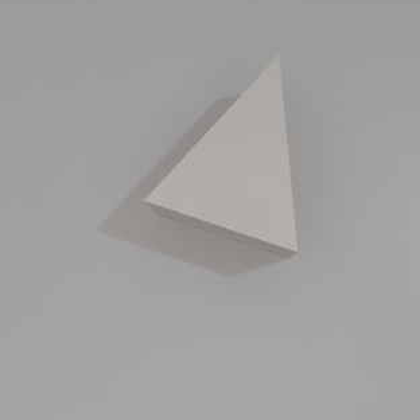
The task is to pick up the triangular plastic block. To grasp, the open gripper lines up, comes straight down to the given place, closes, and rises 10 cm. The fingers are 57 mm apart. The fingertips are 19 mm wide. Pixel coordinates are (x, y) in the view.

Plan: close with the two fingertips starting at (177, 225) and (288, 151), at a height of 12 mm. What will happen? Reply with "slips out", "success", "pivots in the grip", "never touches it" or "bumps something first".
bumps something first
